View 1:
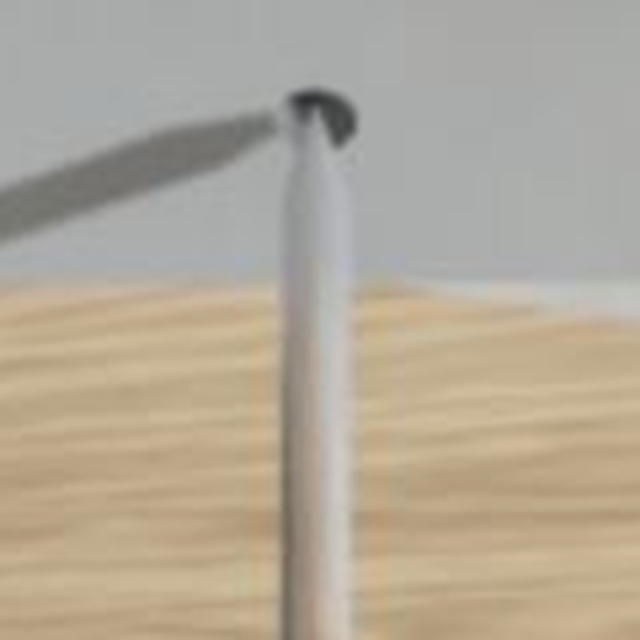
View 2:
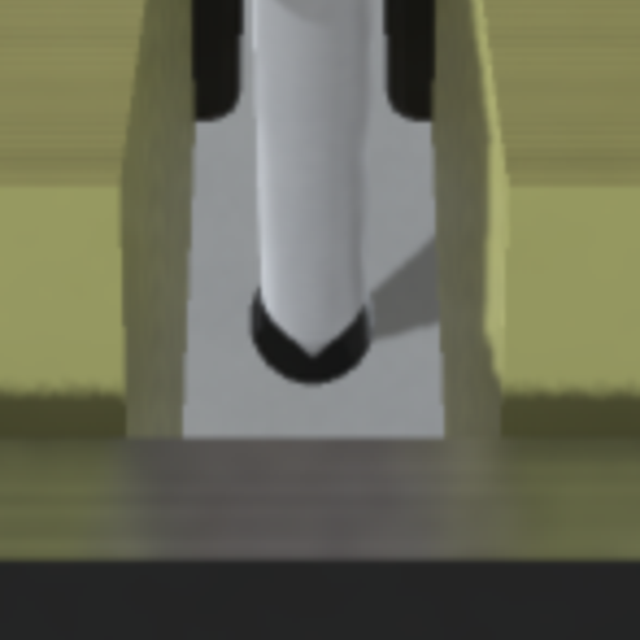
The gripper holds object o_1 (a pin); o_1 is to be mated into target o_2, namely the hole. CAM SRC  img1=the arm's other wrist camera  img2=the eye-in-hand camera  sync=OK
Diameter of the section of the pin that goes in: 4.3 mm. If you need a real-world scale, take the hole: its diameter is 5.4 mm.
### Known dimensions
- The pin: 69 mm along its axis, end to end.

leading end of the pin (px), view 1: (314, 110)
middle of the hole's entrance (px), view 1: (315, 121)
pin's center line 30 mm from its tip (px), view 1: (314, 577)
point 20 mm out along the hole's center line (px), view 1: (305, 381)
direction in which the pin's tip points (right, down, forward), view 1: [0.00, -0.99, 0.13]
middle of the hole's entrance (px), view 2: (312, 320)
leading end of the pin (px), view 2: (313, 348)
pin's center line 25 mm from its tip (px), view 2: (313, 84)
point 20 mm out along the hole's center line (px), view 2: (329, 263)
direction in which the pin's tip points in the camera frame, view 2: [0.00, 0.56, 0.83]
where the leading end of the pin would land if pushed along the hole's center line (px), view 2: (313, 348)
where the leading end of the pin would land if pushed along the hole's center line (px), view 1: (315, 107)
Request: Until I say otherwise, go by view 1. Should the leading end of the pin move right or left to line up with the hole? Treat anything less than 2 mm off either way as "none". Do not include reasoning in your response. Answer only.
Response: none
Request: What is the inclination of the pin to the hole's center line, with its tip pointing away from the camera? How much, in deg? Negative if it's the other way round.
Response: -17
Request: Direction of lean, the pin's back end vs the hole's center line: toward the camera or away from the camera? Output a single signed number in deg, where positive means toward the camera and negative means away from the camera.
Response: -17
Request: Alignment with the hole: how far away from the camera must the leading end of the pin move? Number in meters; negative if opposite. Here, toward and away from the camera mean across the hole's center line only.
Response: 0.0012
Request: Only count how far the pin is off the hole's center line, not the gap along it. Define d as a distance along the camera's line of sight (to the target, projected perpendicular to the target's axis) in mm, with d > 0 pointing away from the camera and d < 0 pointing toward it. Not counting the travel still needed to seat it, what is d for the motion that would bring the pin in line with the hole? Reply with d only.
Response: 1.2
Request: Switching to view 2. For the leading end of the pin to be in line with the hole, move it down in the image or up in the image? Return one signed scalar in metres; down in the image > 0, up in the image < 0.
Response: -0.0012
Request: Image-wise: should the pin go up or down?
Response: Up
